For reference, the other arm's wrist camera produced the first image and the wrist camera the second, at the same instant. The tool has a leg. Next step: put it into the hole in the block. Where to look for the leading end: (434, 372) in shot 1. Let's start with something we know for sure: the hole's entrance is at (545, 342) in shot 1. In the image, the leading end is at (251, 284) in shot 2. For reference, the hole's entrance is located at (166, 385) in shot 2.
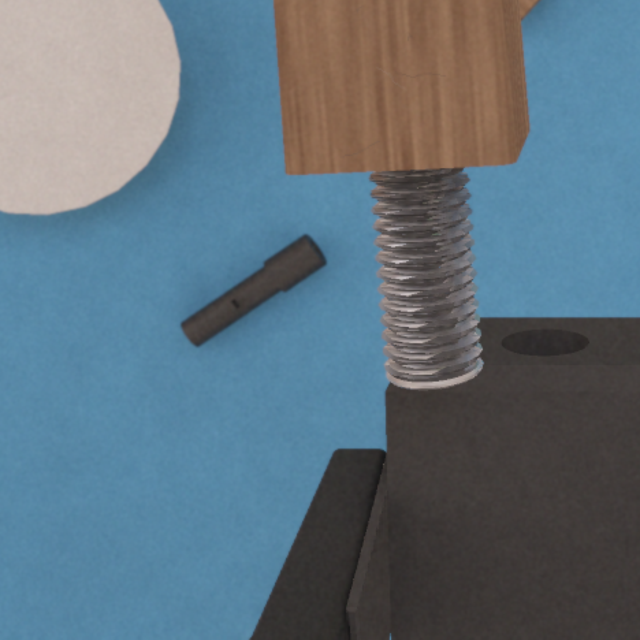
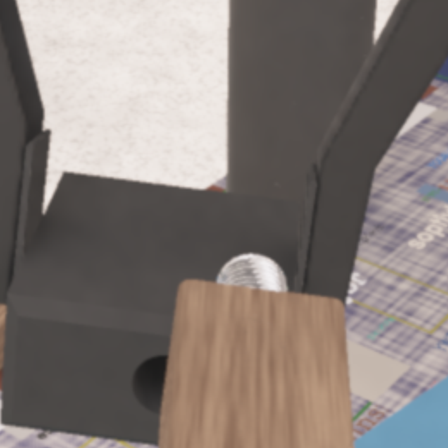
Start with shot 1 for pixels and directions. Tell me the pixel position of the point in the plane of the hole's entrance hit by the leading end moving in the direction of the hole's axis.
(435, 403)

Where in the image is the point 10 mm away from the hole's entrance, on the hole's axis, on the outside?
(544, 259)

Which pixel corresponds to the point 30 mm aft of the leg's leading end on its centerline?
(411, 76)

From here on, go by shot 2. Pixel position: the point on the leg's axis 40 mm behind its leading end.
(250, 433)

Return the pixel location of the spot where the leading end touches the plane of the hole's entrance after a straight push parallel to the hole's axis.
(252, 274)

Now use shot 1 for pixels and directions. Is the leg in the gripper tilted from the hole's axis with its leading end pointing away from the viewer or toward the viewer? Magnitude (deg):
away, 2°

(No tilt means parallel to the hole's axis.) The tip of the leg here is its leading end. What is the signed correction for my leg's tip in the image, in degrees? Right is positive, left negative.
-3°

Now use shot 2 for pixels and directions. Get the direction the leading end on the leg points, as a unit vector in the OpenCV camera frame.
[0.02, -0.38, 0.93]

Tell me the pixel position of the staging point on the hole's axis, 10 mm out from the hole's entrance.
(158, 421)

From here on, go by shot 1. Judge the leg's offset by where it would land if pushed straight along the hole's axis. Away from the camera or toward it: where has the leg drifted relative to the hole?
Toward it

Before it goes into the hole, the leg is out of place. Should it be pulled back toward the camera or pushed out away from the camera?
Pushed out

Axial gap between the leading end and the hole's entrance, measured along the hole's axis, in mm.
3.2 mm

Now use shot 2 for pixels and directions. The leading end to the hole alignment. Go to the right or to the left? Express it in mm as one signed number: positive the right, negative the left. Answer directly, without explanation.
-9.6

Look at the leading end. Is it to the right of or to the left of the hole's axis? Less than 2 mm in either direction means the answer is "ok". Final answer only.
right
